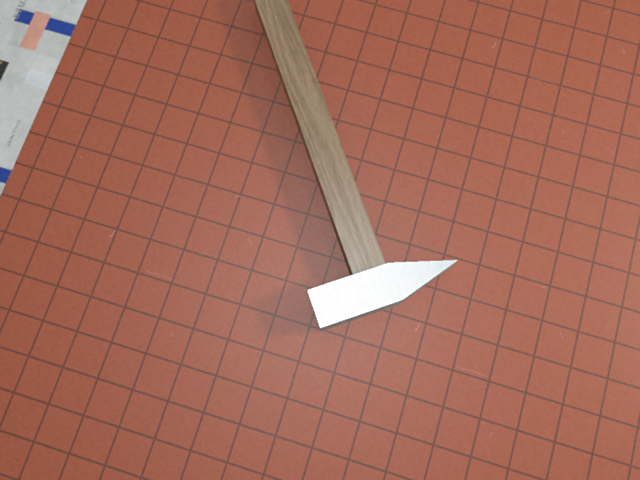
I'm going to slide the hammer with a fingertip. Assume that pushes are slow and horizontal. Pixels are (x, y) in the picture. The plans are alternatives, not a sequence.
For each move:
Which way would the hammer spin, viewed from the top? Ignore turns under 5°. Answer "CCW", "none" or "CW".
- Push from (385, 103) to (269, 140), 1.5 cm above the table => CCW
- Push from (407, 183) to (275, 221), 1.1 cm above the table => CCW
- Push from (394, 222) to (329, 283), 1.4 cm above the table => CCW
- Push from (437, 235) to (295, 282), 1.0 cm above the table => CCW
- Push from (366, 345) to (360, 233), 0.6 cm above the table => none
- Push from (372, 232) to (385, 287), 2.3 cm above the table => CW
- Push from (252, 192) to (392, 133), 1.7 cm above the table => CW
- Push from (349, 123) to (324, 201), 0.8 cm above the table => CCW
